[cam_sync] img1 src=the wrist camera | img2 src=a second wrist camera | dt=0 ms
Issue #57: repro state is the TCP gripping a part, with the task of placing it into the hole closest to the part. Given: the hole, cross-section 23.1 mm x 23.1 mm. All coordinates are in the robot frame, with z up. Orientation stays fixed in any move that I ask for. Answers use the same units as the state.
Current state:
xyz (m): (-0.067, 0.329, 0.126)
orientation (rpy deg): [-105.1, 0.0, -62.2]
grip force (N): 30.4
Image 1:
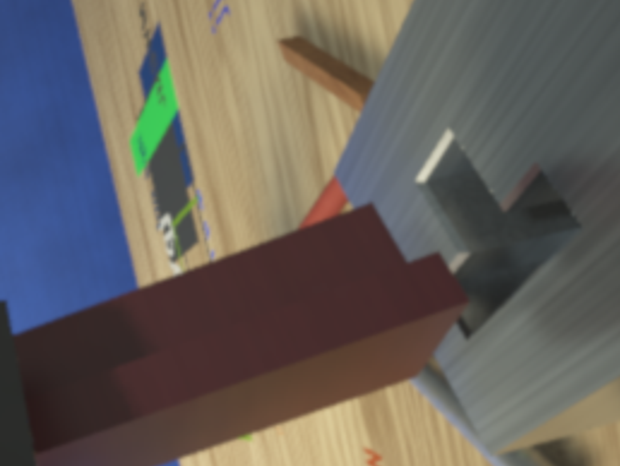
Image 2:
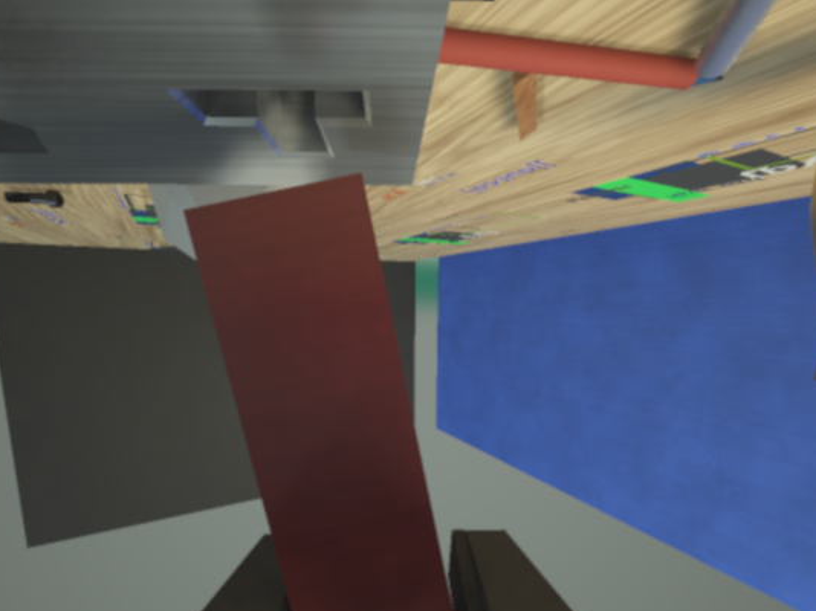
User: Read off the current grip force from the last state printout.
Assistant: 30.4 N
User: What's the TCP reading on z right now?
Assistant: 0.126
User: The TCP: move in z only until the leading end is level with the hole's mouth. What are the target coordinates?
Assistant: (-0.067, 0.329, 0.113)
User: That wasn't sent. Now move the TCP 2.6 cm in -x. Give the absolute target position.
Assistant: (-0.093, 0.329, 0.126)
